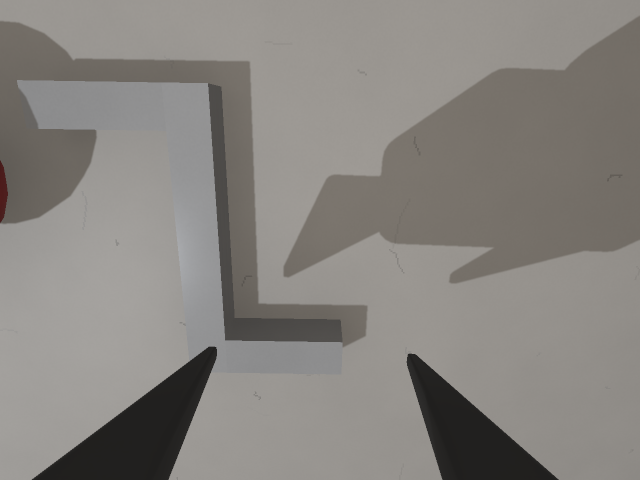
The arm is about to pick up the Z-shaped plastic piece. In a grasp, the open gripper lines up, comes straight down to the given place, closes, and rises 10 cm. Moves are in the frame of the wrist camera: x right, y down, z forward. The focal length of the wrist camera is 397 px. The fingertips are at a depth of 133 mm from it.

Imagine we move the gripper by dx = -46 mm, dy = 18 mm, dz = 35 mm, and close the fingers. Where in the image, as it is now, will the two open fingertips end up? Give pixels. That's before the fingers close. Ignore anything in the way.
(130, 369) and (281, 375)

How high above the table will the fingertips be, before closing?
7 mm

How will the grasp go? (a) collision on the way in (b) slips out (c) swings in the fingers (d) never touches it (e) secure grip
d

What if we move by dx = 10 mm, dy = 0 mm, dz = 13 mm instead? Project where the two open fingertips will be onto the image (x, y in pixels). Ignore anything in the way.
(252, 341) and (425, 347)

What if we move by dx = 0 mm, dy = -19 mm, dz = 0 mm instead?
(216, 294) and (407, 301)

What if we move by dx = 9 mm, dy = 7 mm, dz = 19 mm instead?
(253, 354) and (419, 360)
